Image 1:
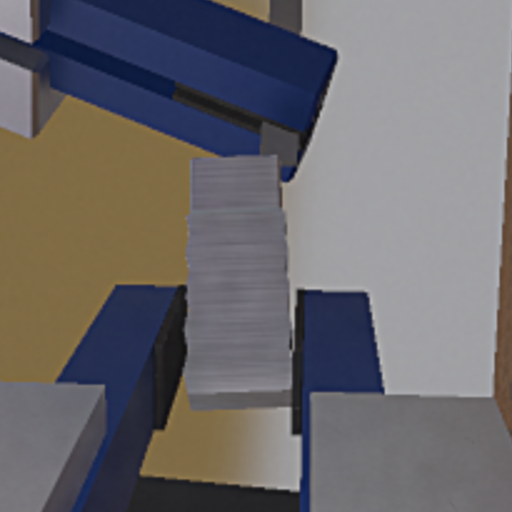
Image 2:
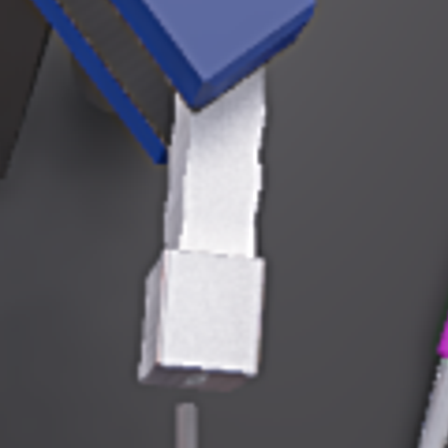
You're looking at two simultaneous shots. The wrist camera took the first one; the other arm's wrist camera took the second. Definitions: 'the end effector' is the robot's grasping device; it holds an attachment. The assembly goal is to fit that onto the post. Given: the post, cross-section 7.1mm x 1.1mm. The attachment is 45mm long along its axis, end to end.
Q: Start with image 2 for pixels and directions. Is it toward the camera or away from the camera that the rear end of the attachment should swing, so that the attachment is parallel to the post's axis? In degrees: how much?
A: Toward, 5 degrees
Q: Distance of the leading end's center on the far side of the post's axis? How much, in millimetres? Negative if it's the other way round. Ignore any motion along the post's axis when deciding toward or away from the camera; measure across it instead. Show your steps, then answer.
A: Image 2: leading end at (196, 379), post at (185, 404)
Image 1: leading end at (236, 172), post at (278, 163)
Let g be the gap along the axis, d the offset away from image 2's camera, and s the offset to the right in image 2
s ≈ 1.2 mm
In image 2 it looks 2.5 mm out along the axis: 1.0 g - 0.02 d = 2.5
In image 1 it looks -7.8 mm across the axis (right is positive): 1.0 d - 0.09 s = -7.8
Solving: g = 2.3 mm, d = -7.7 mm
Answer: -7.7
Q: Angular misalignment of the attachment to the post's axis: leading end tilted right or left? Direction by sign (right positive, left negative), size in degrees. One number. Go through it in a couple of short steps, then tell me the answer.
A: Leading end at (196, 379)
30 mm back along its center line: (216, 104)
If it were straight, that would be at (185, 97)
The difference has a component of 31.5 px right
At about 9.35 px/mm, that's 31.5 / 9.35 = 3.4 mm
Its rear end leans asin(3.4 / 30) = 7° that way, so its leading end points left
Answer: -7
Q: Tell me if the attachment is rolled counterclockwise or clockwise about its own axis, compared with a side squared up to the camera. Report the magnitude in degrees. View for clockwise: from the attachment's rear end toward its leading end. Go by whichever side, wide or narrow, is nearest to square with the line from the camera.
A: Counterclockwise, 8 degrees
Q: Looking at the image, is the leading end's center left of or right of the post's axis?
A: Right
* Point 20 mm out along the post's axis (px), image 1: (274, 246)
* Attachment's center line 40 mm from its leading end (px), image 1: (239, 369)
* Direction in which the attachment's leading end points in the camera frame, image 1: [-0.04, -0.83, 0.56]
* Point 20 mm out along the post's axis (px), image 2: (178, 223)
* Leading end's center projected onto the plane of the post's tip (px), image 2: (196, 402)
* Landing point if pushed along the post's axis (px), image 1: (237, 163)
